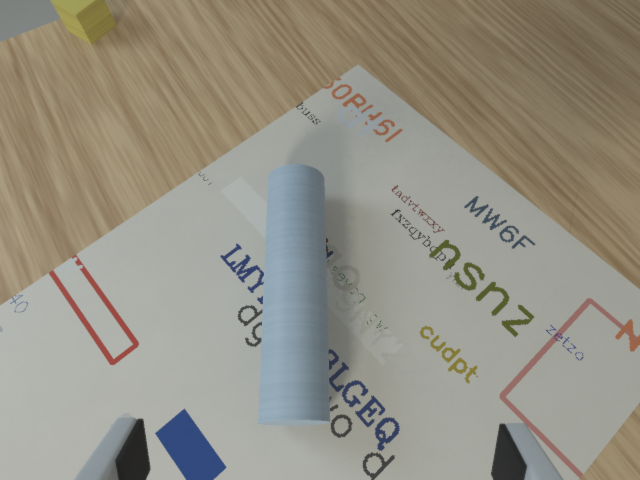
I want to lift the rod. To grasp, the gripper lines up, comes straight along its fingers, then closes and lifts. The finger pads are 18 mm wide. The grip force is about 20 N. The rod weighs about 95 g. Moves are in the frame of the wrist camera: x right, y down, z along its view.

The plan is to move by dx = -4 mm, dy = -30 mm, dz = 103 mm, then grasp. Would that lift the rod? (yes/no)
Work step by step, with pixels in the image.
Open fingertips: (216, 292) and (407, 295)
Their height above the table: 21 mm
Way in: clear.
The fingers overlap it by 25 mm from their tips.
Width at the pads: 32 mm
Once gripped, the pads press on it about 5° from head-on.
Weight: about 95 g
Center of mass: (295, 287)
The pads can hold that.
Answer: yes

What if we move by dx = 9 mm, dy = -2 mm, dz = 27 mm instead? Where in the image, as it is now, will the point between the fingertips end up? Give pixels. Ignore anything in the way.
(349, 403)
